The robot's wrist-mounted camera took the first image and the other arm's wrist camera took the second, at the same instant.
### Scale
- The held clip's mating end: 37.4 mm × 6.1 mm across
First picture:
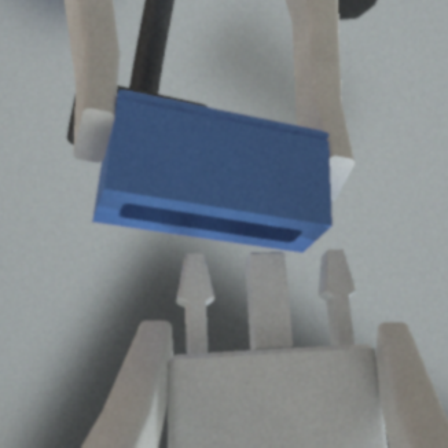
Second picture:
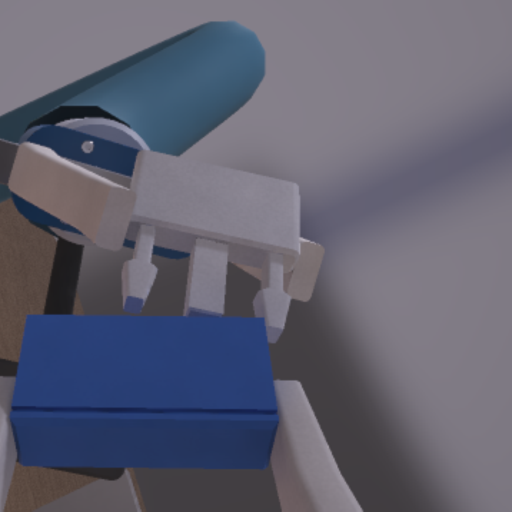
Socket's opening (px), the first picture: (212,224)
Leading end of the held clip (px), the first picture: (264,255)
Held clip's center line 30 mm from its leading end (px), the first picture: (275,406)
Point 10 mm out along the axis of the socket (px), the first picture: (210,269)
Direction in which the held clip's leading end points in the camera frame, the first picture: [-0.08, -0.91, 0.41]
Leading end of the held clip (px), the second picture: (202,319)
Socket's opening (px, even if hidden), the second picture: (145,340)
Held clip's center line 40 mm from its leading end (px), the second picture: (215,184)
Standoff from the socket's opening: 4.7 mm
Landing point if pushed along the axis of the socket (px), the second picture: (203,338)
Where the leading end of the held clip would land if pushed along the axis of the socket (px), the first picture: (264,234)
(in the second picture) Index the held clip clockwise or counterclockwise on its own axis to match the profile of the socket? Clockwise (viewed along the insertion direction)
Clockwise
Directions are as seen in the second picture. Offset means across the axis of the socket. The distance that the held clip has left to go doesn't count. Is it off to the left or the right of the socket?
right
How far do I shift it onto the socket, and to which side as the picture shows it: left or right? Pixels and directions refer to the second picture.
12.1 mm to the left
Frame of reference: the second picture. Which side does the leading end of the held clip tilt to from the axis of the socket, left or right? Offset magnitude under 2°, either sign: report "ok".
Left
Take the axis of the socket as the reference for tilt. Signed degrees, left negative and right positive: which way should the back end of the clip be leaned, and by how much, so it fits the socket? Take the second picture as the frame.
-7°
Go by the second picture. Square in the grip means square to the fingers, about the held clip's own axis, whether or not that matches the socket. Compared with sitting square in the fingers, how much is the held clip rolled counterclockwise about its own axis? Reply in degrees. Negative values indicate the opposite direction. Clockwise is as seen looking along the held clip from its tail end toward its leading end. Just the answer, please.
-11
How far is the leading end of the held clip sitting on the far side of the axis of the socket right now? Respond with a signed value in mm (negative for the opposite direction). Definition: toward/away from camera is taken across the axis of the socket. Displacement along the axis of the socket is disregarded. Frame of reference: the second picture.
-0.6
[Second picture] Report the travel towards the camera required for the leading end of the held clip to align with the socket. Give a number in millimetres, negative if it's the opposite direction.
-0.6
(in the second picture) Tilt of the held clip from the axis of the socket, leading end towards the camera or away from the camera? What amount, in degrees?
Away, 5°
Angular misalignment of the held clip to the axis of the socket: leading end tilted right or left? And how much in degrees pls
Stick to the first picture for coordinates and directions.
Left, 5°
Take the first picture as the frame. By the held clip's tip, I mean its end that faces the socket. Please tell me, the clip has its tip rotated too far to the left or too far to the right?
Too far to the left.
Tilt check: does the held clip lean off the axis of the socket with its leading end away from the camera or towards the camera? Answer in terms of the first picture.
Towards
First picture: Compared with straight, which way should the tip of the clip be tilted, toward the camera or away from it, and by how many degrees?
Away from the camera, 7°
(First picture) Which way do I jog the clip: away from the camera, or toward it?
toward
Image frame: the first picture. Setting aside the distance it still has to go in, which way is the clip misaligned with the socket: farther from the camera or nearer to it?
Farther
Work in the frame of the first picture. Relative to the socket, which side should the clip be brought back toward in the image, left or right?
Left
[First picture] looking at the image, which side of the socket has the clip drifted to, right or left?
right
